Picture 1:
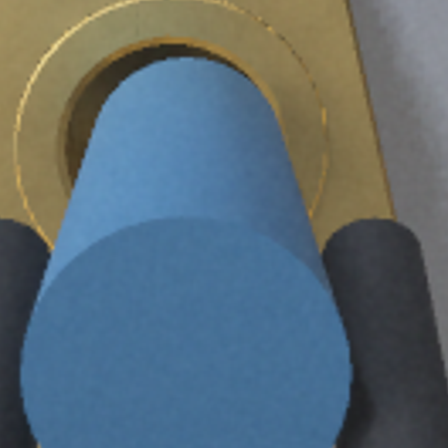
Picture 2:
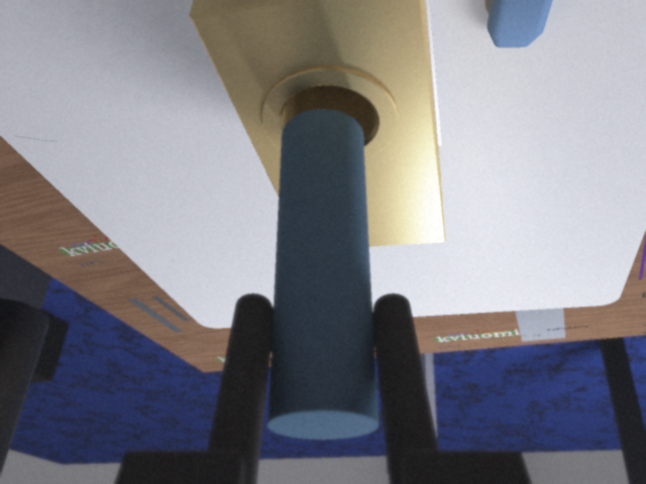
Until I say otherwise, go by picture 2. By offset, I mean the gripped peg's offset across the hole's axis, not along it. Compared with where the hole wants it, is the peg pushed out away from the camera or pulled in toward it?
Pushed out

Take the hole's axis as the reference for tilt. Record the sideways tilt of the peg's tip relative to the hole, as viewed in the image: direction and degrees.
Left, 3°

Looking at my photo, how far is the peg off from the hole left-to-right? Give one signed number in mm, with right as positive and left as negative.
-1.6 mm

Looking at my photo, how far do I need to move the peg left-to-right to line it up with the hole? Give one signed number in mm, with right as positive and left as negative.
+1.6 mm
